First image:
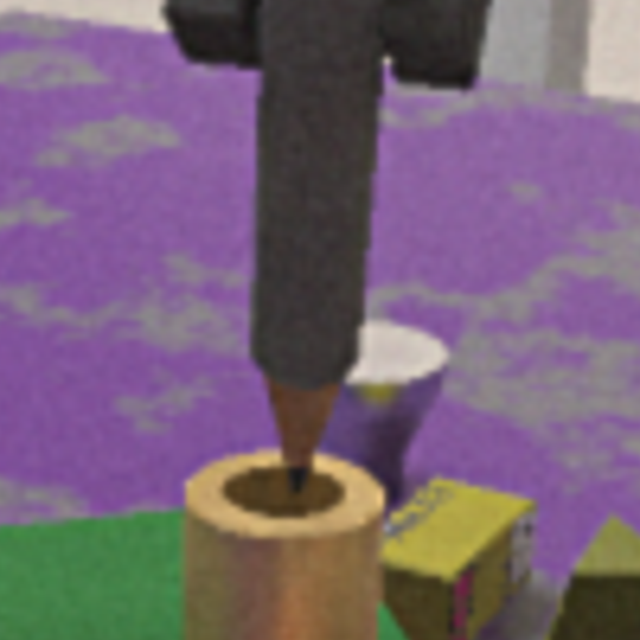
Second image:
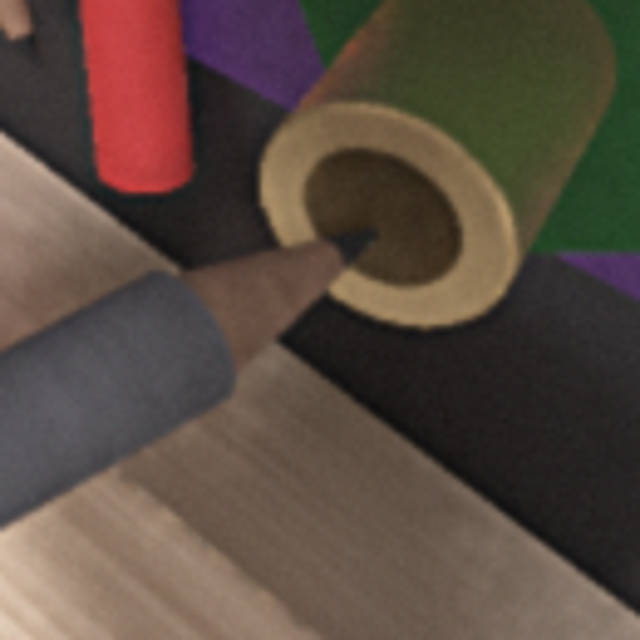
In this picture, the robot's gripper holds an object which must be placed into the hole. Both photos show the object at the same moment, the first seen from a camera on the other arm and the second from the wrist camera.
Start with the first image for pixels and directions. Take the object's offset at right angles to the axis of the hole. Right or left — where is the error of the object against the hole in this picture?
Right
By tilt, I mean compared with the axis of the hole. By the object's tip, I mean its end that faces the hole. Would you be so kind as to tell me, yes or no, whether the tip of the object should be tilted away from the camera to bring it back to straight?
No
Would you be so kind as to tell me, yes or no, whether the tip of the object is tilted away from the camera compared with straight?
Yes
